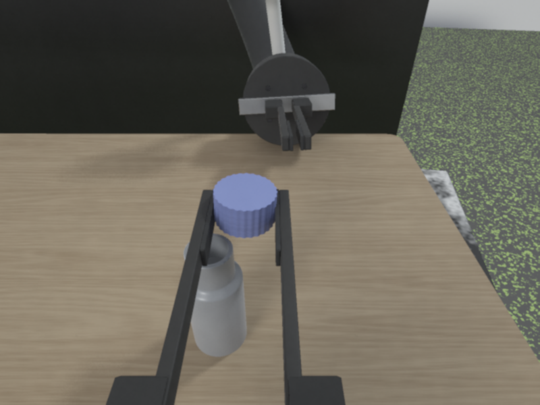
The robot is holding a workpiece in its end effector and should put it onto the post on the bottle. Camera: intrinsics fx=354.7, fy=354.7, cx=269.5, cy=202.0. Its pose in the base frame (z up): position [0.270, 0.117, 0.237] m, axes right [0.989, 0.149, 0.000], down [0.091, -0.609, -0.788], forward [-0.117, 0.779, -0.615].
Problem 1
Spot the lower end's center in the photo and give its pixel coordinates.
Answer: (245, 217)

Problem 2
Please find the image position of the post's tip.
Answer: (208, 249)

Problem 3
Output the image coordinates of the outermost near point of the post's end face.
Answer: (209, 267)

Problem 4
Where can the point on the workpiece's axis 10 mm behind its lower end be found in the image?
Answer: (245, 200)

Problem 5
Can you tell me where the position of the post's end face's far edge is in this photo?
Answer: (207, 233)

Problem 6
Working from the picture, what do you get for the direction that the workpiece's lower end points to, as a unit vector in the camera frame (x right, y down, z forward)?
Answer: [-0.05, 0.79, 0.62]

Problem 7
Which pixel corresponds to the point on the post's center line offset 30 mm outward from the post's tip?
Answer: (200, 198)

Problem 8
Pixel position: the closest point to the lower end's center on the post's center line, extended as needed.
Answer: (206, 237)

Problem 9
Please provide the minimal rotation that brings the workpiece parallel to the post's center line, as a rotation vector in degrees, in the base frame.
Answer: [0, -3, 0]

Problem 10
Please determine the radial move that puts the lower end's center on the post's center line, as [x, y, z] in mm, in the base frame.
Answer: [-14.3, -16.4, 0.0]

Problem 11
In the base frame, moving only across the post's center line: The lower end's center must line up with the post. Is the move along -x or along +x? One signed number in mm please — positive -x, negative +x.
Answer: 14.3

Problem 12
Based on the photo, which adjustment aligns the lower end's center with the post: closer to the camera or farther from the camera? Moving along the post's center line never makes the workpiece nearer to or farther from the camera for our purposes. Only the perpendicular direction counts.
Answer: Closer

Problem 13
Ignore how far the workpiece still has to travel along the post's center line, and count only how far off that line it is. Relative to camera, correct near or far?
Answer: Near

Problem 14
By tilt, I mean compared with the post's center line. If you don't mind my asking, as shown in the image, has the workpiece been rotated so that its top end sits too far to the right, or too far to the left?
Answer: Its top end sits 3° too far to the right.

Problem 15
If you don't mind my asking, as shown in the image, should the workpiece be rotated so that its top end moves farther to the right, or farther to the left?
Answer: Its top end should move 3° farther to the left.

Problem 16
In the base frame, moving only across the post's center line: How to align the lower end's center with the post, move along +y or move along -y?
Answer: -y

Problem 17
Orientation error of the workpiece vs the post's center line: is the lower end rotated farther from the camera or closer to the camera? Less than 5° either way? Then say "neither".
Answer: neither
